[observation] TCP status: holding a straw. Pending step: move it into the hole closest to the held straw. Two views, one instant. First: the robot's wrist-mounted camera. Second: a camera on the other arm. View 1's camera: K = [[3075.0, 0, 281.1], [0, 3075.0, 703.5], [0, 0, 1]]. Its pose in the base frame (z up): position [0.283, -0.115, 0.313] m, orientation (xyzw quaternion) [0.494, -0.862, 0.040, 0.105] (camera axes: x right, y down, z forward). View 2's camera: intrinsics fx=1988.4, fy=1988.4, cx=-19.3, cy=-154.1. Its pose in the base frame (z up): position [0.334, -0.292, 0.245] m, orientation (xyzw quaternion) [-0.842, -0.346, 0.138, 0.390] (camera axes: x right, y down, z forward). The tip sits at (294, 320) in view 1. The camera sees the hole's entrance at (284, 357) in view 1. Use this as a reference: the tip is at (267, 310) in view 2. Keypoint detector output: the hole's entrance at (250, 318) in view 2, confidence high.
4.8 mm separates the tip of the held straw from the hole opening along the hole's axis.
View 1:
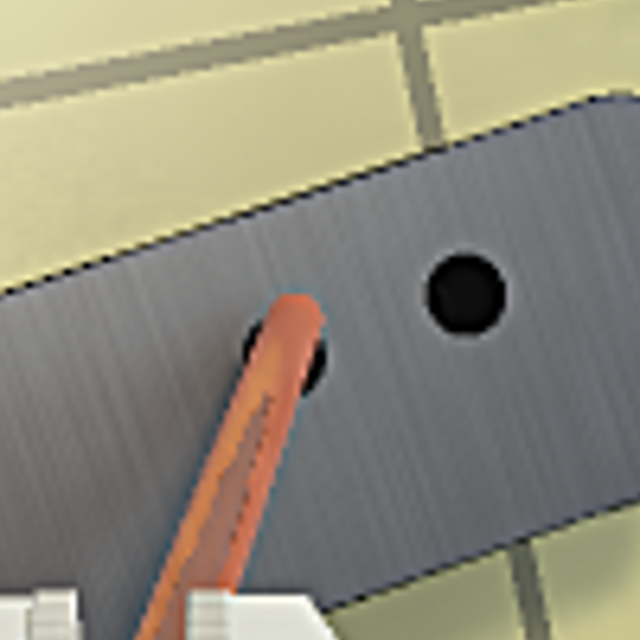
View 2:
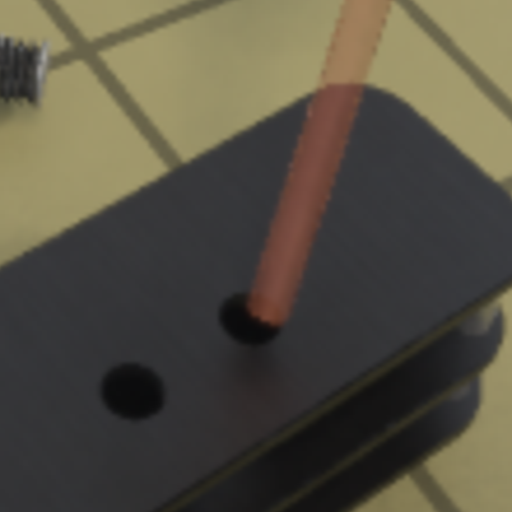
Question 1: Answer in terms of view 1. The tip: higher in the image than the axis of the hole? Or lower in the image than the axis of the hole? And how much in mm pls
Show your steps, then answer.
Tip at (294, 320), hole at (284, 357)
Gap along the axis ≈ 4.8 mm
Pushed straight in, it lands at (281, 325)
Its miss has a component of 31.6 px up in the image
Scale that way ≈ 12.2 px/mm
Offset = 31.6 / 12.2 = 2.6 mm
So: higher, 2.6 mm
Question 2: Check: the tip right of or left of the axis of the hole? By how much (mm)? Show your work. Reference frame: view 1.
Tip at (294, 320), hole at (284, 357)
Gap along the axis ≈ 4.8 mm
Pushed straight in, it lands at (281, 325)
Its miss has a component of 3.0 px left
Scale that way ≈ 11.86 px/mm
Offset = 3.0 / 11.86 = 0.3 mm
So: left, 0.3 mm
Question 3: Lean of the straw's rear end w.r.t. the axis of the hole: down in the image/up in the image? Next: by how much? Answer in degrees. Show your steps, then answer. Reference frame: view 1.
Tip at (294, 320)
50 mm back along its center line: (235, 484)
If it were straight, that would be at (467, 253)
The difference has a component of 229.5 px down in the image
At about 15.4 px/mm, that's 229.5 / 15.4 = 14.9 mm
Its rear end leans asin(14.9 / 50) = 17° that way, so its tip points up in the image
So: down, 17°
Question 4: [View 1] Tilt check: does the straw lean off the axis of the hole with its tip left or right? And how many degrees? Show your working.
Tip at (294, 320)
50 mm back along its center line: (235, 484)
If it were straight, that would be at (467, 253)
The difference has a component of 215.5 px left
At about 14.9 px/mm, that's 215.5 / 14.9 = 14.5 mm
Its rear end leans asin(14.5 / 50) = 17° that way, so its tip points right
So: right, 17°
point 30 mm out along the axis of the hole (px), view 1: (375, 326)
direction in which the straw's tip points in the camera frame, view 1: [0.08, -0.33, 0.94]
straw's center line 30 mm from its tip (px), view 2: (348, 60)
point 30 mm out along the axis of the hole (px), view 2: (288, 137)
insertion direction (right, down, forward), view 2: [-0.04, 0.75, 0.66]
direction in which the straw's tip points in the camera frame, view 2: [-0.23, 0.92, 0.32]
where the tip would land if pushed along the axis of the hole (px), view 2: (261, 337)
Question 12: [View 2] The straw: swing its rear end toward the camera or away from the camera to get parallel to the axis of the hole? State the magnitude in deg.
toward, 24°
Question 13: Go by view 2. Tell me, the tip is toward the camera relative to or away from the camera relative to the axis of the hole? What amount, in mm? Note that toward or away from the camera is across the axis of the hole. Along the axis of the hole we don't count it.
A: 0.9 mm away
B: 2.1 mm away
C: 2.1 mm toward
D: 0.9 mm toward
C
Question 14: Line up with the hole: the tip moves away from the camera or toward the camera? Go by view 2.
away
